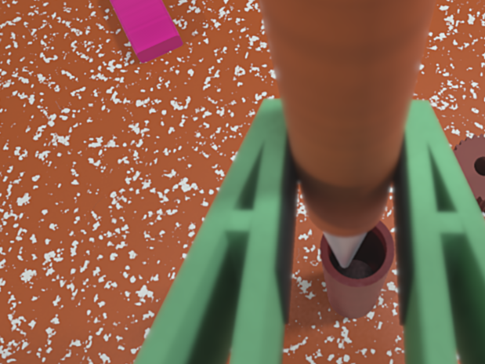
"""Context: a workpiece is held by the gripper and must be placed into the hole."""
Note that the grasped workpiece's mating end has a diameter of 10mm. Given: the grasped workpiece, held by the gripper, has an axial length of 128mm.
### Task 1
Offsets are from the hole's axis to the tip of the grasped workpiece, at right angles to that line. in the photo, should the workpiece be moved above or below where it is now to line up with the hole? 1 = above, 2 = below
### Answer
1

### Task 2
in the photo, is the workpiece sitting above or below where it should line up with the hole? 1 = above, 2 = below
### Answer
2

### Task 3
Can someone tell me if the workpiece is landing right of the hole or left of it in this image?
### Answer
It's landing left of it.
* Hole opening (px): (357, 248)
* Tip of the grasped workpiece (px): (344, 263)
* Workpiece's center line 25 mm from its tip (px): (344, 238)
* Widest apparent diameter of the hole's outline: 60 px
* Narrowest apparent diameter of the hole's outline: 59 px
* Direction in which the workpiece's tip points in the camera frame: [0.01, 0.38, 0.92]
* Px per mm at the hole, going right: 4.4
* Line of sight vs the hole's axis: 11°

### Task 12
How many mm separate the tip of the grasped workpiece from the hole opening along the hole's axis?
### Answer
Can't tell exactly when looking along the axis: roughly 2 to 17 mm. A side view would settle it.
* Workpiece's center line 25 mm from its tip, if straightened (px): (344, 238)
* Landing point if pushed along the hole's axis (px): (344, 267)
